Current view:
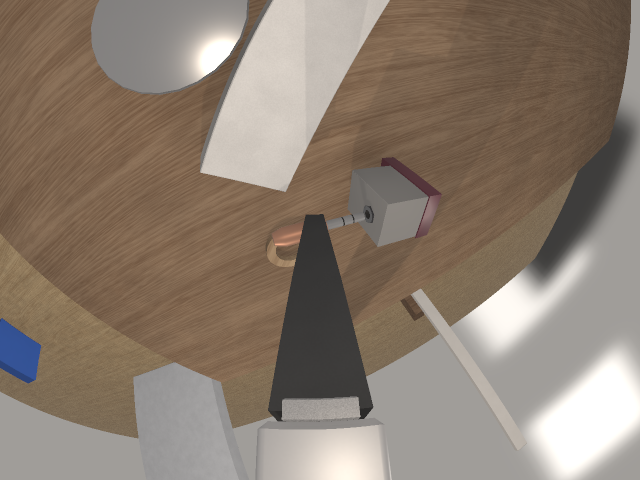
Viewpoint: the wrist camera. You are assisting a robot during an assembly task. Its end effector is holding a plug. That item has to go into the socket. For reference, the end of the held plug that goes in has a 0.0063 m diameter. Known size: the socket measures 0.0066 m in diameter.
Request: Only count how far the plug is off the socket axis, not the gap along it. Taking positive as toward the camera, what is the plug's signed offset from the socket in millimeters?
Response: -2.3 mm
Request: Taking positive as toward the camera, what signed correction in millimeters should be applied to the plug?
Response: +2.3 mm
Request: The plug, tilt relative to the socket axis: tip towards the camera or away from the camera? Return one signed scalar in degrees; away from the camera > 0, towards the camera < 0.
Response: -3.8
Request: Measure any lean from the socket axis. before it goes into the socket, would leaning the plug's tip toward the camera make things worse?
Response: yes
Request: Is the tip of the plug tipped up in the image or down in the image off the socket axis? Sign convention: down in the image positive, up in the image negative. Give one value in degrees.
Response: -2.3
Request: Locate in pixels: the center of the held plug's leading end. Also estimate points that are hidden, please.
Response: (363, 215)
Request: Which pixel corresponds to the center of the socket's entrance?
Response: (367, 214)
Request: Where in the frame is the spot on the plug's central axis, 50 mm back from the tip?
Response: (296, 233)
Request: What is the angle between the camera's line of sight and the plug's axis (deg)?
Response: 65.6 degrees
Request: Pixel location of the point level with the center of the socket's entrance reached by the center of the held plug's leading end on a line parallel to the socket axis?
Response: (366, 215)
